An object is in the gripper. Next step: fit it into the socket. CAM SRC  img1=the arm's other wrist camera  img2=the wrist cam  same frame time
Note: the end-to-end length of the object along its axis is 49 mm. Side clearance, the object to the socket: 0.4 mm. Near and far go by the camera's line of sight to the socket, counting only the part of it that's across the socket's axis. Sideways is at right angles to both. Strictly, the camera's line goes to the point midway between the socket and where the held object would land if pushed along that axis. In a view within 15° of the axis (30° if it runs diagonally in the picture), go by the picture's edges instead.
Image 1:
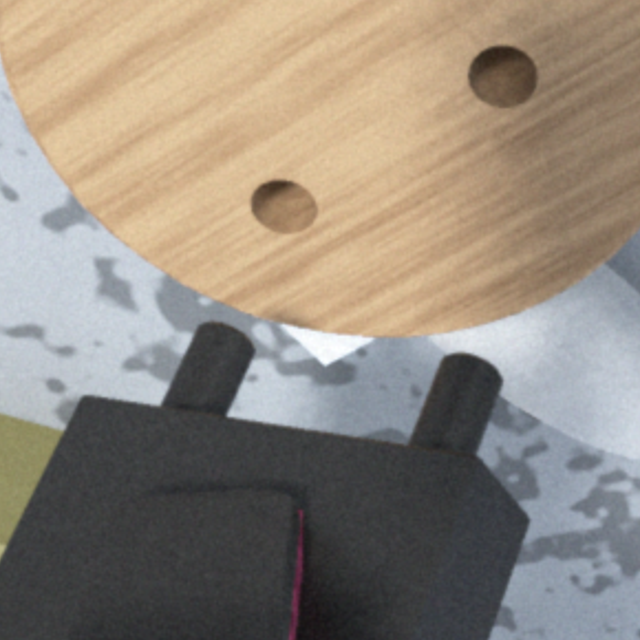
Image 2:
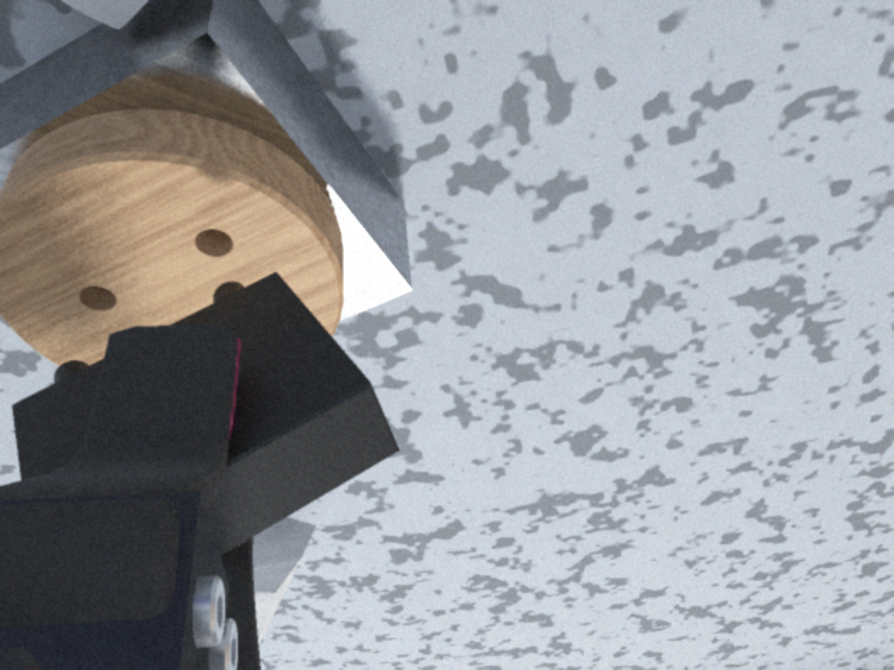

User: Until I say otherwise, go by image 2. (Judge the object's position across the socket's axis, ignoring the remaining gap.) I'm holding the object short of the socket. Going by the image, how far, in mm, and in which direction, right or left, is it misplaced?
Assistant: 1.8 mm, right

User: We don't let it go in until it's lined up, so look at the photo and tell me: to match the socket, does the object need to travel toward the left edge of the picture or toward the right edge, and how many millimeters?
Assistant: Toward the left edge, 1.8 mm

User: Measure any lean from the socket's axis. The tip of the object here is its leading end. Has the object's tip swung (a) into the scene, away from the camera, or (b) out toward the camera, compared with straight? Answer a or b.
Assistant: a

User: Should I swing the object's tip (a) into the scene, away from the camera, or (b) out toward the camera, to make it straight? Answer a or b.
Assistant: b

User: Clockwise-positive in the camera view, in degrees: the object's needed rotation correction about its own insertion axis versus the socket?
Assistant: -15°

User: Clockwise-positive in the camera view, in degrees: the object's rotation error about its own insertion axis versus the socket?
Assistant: 15°

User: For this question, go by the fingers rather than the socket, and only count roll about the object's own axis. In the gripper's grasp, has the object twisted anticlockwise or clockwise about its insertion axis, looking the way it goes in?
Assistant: Anticlockwise

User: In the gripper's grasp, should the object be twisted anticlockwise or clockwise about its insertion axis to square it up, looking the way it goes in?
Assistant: Clockwise

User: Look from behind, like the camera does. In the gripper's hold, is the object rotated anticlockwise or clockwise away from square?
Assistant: It's rotated anticlockwise by 11 degrees.

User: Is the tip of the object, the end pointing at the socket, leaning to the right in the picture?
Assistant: No

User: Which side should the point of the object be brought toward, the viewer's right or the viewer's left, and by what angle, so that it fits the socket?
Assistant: The viewer's right, 14°

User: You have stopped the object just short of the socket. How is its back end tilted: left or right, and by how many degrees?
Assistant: Right, 14°

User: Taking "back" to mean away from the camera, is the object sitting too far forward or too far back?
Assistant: too far forward

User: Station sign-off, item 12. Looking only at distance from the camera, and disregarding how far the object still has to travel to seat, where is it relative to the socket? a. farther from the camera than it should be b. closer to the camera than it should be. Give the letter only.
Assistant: b

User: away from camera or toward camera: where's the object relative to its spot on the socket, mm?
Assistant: toward camera, 8.0 mm
